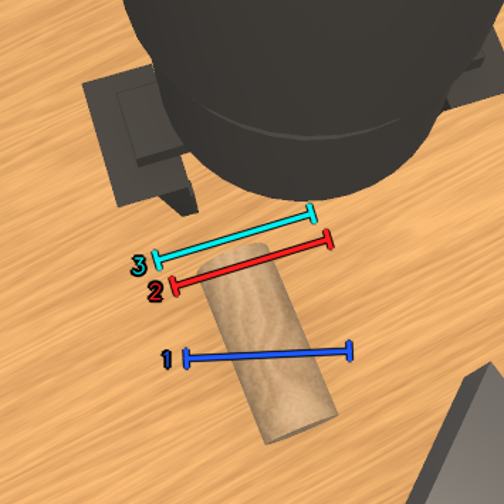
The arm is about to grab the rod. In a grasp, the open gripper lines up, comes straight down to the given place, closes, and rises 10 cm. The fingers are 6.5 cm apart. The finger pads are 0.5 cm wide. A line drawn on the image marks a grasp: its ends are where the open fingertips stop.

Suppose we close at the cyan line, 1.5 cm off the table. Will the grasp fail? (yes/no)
yes
